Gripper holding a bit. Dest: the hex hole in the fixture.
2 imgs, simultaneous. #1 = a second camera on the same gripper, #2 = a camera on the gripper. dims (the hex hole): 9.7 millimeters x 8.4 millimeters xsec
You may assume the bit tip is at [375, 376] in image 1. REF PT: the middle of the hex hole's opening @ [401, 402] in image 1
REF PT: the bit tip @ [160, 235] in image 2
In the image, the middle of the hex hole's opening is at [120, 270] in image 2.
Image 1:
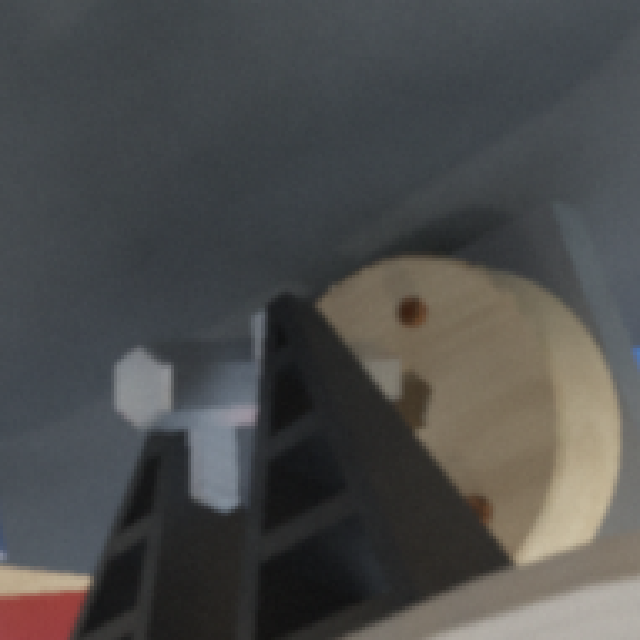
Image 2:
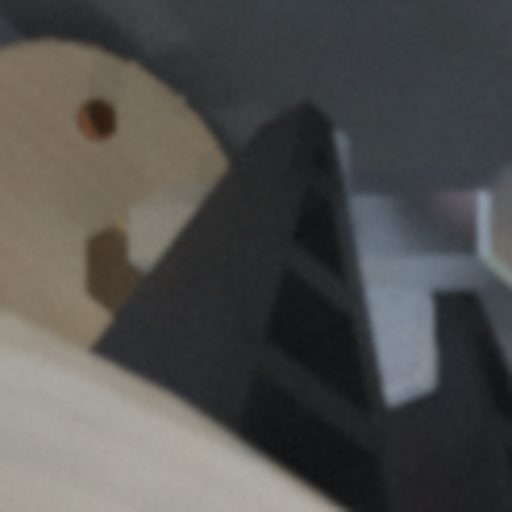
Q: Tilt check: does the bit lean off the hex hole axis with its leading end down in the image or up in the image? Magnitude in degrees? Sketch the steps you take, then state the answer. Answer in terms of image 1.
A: Leading end at [375, 376]
30 mm back along its center line: [216, 383]
If it were straight, that would be at [205, 354]
The difference has a component of 28.0 px down in the image
At about 9.24 px/mm, that's 28.0 / 9.24 = 3.0 mm
Its tail end leans asin(3.0 / 30) = 6° that way, so its leading end points up in the image
Answer: 6° up

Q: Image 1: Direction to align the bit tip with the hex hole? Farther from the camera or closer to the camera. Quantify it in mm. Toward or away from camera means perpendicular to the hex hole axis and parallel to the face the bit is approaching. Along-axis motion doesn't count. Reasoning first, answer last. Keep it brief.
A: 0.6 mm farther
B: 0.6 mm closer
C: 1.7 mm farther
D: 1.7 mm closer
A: Image 1: leading end at [375, 376], hex hole at [401, 402]
Image 2: leading end at [160, 235], hex hole at [120, 270]
Let g be the gap along the axis, d the offset away from image 1's camera, and s the offset downward in image 1
s ≈ -2.9 mm
In image 1 it looks 3.5 mm out along the axis: 0.59 g + 0.81 d + 0.01 s = 3.5
In image 2 it looks 4.0 mm out along the axis: 0.65 g - 0.25 d - 0.72 s = 4.0
Solving: g = 3.6 mm, d = 1.7 mm
Answer: D

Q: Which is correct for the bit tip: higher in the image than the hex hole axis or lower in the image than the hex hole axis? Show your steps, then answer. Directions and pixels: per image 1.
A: Leading end at [375, 376], hex hole at [401, 402]
Gap along the axis ≈ 3.7 mm
Pushed straight in, it lands at [393, 379]
Its miss has a component of 22.4 px up in the image
Scale that way ≈ 7.82 px/mm
Offset = 22.4 / 7.82 = 2.9 mm
Answer: Higher

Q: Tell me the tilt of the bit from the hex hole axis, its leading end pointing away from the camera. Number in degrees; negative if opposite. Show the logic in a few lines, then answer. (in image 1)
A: If it were straight, the bit would be seen about 38° from end-on
It's seen about 34° from end-on
Its tail end leans 38 - 34 = 4° closer to the camera, so its leading end points farther from the camera
Answer: 4

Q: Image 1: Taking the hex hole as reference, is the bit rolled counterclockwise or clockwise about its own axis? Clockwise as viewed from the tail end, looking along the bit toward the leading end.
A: Counterclockwise

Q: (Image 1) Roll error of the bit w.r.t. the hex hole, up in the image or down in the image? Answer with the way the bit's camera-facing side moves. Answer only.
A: Up
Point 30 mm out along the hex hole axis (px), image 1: [237, 384]
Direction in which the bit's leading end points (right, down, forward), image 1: [0.72, -0.02, 0.69]
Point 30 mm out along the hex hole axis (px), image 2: [366, 229]
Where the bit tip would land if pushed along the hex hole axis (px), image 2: [134, 240]

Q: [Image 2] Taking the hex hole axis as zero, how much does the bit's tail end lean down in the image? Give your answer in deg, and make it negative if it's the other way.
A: 5

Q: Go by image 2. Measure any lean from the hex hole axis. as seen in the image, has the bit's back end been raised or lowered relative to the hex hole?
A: it's been lowered.

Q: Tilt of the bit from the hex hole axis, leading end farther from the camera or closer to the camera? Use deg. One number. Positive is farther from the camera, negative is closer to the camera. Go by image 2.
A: 4
